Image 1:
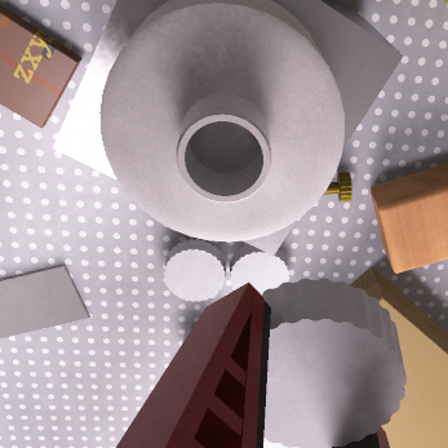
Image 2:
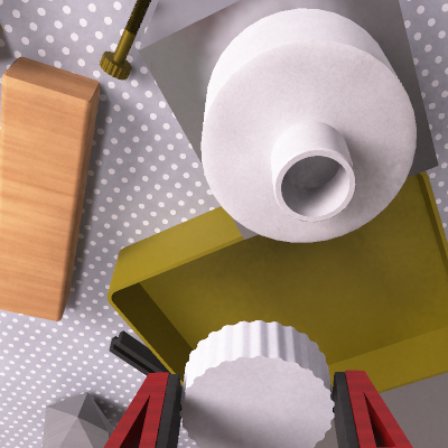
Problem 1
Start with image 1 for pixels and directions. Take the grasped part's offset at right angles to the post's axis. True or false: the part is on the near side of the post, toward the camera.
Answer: False
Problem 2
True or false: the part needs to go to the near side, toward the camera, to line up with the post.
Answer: True
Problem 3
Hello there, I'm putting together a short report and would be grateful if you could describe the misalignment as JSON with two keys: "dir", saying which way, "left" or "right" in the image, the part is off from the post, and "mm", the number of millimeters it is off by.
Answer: {"dir": "right", "mm": 16.8}
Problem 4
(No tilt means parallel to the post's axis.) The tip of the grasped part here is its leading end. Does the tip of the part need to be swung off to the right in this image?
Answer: No.
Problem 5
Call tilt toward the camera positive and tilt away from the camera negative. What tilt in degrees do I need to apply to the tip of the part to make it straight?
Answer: -4°
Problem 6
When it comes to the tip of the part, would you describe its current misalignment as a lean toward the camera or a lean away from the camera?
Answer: Toward
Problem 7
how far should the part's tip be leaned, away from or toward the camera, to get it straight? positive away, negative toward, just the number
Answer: +4°
